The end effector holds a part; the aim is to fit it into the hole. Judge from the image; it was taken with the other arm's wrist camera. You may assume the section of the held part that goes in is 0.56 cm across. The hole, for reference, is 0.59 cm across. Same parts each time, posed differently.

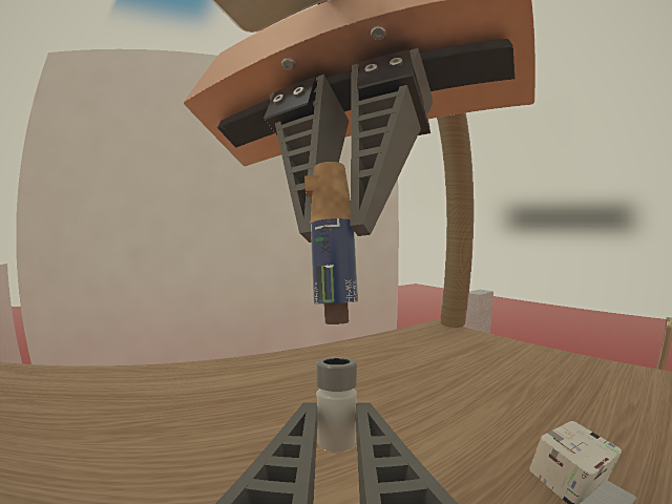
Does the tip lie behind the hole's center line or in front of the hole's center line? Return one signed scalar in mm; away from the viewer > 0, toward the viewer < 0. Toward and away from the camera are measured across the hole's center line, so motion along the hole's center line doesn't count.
+1
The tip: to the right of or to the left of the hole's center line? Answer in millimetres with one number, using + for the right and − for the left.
0
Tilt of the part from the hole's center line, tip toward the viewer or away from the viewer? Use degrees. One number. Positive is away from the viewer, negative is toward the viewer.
-2
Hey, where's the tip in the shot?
(337, 323)

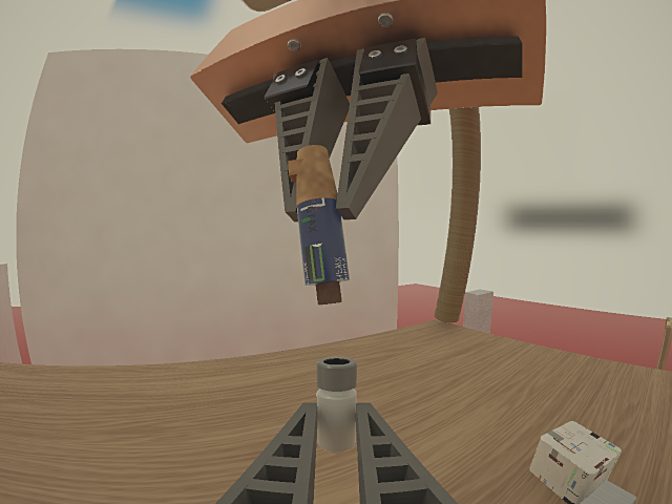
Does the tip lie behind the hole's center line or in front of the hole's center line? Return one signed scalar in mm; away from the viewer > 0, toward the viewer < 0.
0
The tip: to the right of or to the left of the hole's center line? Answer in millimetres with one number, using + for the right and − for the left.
-2
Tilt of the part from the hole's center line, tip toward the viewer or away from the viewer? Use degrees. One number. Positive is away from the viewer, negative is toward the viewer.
-3
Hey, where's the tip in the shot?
(330, 303)

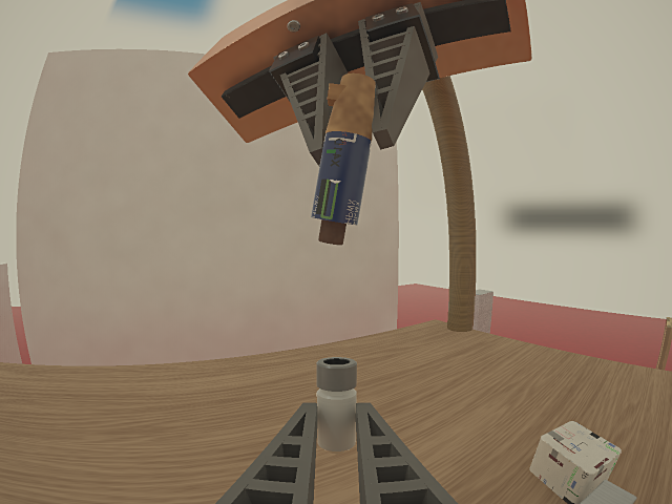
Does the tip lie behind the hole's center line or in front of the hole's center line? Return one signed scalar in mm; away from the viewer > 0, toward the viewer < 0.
-3
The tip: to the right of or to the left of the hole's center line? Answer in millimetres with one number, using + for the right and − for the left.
-1
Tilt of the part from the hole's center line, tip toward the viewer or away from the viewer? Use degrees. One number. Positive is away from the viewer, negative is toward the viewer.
+13
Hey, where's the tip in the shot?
(330, 242)

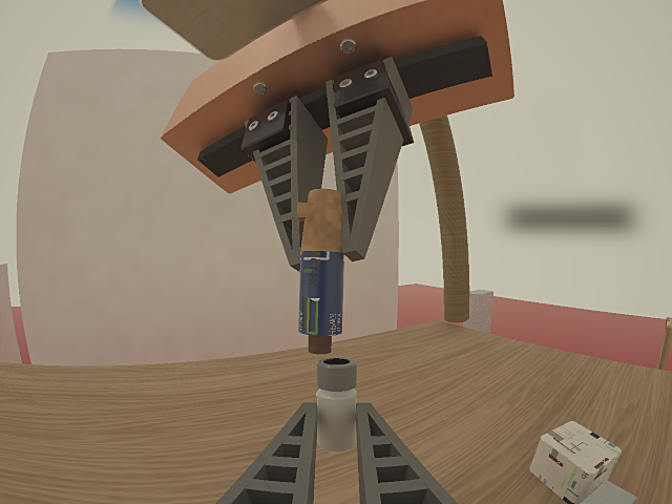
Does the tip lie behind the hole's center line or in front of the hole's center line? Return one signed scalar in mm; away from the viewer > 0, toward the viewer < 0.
+2
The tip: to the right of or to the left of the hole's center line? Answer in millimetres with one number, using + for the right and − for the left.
-4
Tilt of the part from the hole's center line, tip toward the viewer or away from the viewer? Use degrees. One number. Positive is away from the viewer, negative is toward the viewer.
+1
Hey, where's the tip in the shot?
(319, 351)

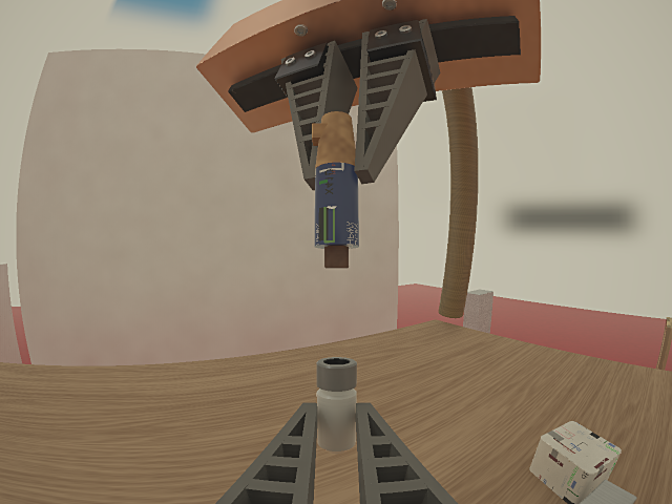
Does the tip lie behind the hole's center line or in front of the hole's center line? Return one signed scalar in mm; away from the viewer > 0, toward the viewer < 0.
0
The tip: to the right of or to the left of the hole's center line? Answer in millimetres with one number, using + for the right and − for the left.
0
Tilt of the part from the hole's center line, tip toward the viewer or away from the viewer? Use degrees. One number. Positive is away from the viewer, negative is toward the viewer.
0
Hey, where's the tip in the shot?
(336, 267)

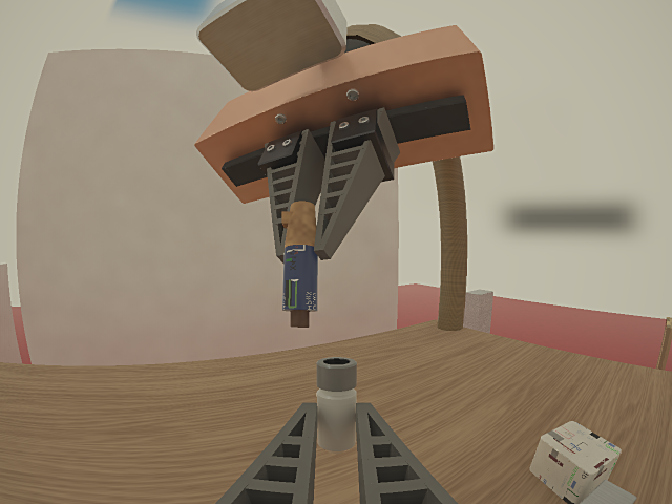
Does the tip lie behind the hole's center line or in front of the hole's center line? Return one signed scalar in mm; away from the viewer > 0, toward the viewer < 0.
+19
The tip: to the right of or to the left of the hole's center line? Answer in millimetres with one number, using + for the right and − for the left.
-9
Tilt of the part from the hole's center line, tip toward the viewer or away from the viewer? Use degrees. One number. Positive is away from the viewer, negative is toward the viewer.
-10
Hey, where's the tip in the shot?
(299, 327)

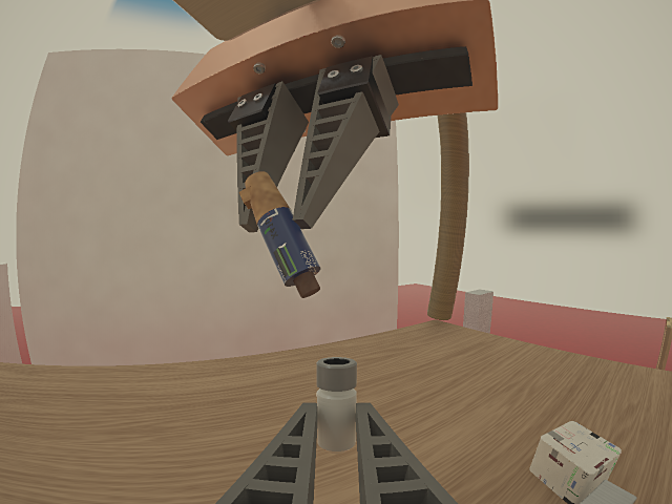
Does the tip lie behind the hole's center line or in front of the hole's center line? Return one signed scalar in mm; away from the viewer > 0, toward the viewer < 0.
+8
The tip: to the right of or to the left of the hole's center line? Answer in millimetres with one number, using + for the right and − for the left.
-6
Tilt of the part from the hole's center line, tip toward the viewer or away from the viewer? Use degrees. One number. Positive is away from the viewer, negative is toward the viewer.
-15
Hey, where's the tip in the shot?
(311, 293)

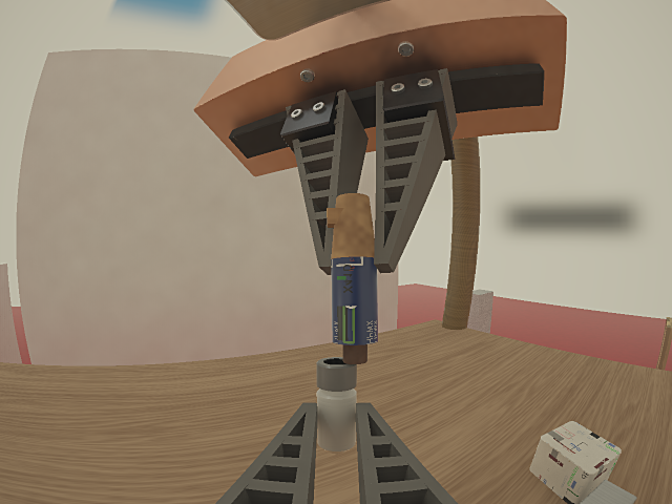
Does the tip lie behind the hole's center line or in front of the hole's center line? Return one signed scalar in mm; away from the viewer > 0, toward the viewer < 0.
-1
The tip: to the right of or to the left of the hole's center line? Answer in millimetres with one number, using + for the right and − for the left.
+4
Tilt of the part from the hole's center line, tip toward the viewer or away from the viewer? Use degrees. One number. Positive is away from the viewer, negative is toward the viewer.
-2
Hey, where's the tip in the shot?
(355, 361)
